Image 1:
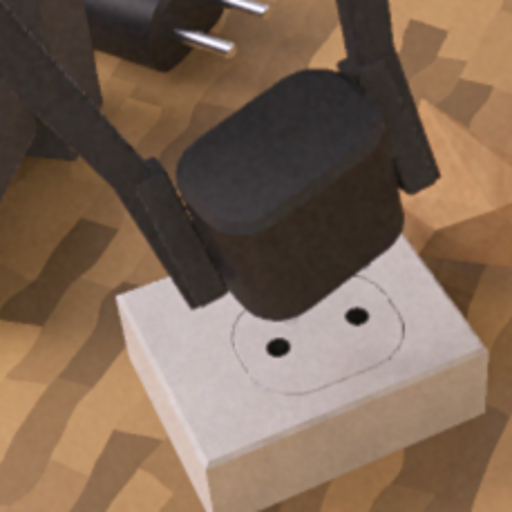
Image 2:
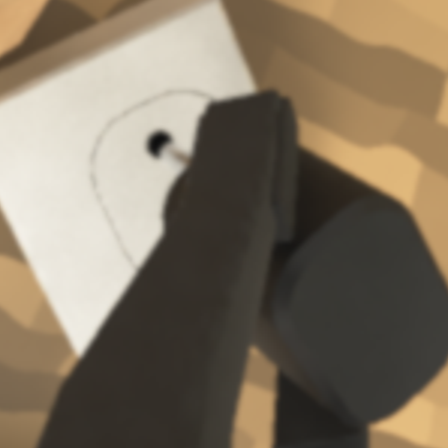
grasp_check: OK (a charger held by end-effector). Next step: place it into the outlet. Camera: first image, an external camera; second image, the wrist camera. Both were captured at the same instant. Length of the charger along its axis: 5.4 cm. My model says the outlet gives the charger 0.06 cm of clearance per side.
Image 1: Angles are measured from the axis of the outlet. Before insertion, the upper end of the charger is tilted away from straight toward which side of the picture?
Left
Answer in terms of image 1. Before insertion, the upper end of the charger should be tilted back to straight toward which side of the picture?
Right
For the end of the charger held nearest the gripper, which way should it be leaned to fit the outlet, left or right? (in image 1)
right
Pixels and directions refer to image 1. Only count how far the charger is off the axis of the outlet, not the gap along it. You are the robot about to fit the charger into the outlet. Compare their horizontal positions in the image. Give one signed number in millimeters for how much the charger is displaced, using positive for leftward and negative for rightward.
-3 mm
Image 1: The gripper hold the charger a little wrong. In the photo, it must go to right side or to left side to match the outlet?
Left side
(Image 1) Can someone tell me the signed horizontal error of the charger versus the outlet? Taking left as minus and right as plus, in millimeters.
+3 mm
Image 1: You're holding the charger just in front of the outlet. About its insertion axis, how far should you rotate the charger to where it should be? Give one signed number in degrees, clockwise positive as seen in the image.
+11°
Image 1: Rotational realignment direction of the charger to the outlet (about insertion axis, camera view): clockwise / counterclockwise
clockwise
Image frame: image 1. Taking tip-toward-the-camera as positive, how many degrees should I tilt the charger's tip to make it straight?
11 degrees
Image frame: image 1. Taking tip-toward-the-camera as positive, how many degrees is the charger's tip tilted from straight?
-11 degrees
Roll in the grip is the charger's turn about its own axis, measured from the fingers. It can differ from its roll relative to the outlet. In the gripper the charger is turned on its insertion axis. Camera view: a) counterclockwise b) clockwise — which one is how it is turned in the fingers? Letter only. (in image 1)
a
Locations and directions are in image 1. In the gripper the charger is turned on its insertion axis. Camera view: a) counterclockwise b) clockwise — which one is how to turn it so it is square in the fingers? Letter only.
b
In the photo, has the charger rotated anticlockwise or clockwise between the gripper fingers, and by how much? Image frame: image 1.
It has rotated 11° anticlockwise between the fingers.
